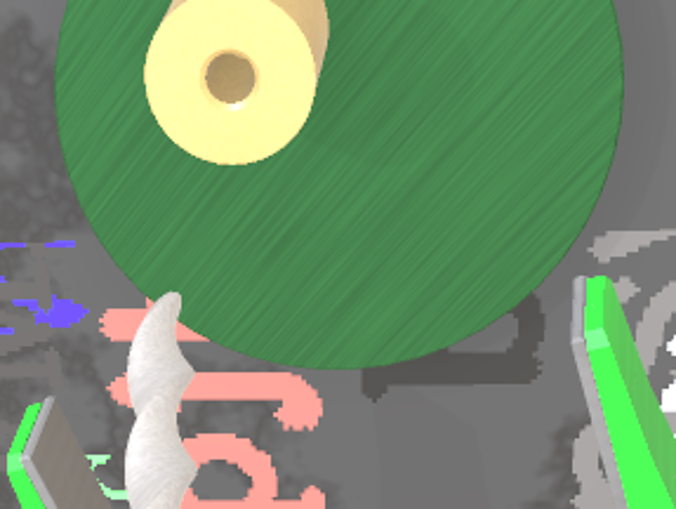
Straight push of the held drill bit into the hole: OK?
Not yet. Swing the held drill bit's back end 10 deg to the left, pivoting on its leading end. Shift the held drill bit 1.9 mm to the left. Then push it straight in.
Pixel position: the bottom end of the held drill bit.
(161, 317)
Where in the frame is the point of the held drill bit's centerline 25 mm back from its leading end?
(161, 479)
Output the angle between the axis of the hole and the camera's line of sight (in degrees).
19 deg
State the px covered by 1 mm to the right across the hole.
8.5
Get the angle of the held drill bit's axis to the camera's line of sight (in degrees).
29 deg
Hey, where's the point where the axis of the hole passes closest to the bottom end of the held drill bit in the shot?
(139, 313)
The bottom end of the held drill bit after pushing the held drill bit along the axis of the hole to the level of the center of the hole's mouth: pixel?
(246, 83)
